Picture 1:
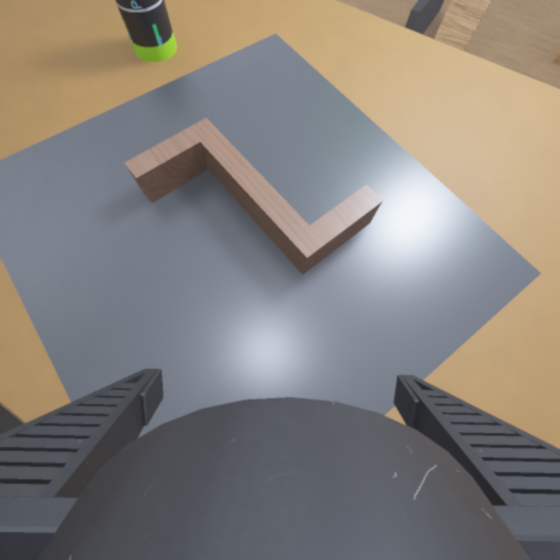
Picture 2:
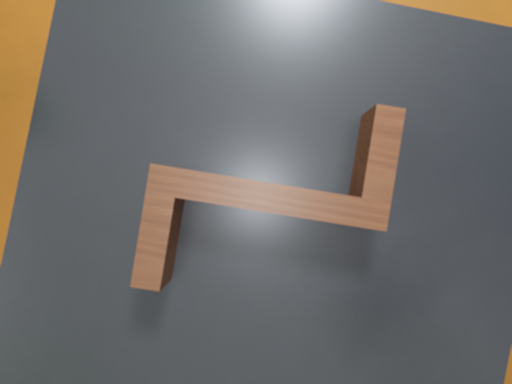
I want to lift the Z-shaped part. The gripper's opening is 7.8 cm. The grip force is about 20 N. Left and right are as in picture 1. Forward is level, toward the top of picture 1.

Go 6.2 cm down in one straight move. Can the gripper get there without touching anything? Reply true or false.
true
